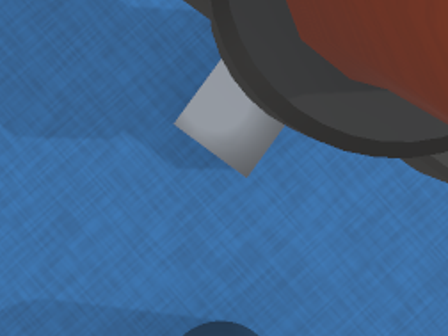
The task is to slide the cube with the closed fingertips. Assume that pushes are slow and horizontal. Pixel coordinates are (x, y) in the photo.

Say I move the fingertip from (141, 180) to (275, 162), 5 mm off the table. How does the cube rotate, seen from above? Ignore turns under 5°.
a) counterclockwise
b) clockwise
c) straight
a
